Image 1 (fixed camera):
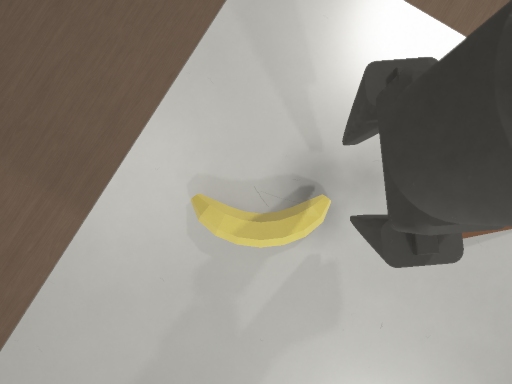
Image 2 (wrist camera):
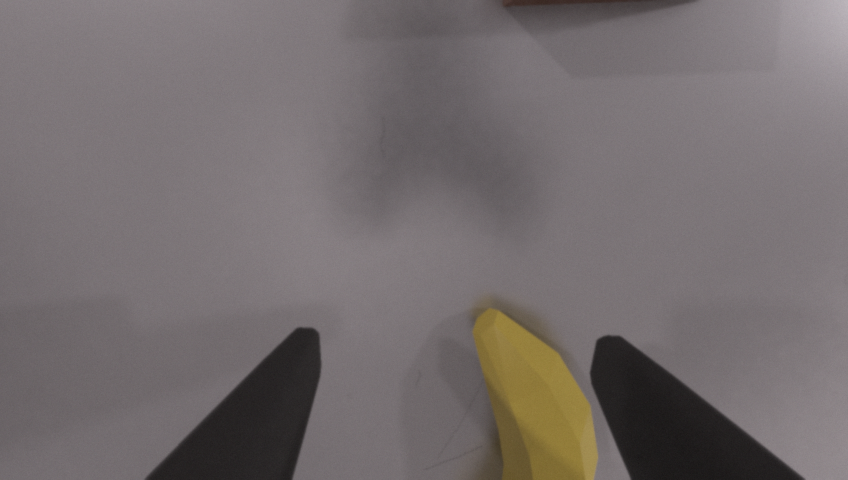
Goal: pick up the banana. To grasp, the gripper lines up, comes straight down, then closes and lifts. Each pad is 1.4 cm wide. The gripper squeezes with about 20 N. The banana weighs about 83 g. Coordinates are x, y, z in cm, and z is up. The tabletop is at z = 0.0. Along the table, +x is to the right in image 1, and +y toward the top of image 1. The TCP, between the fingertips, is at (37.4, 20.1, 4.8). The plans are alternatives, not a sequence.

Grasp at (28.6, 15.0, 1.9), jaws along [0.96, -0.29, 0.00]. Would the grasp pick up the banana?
No.

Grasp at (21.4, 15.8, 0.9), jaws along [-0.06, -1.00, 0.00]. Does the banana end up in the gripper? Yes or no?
No

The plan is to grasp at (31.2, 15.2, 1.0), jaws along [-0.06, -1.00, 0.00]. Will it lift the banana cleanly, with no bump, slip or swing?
Yes
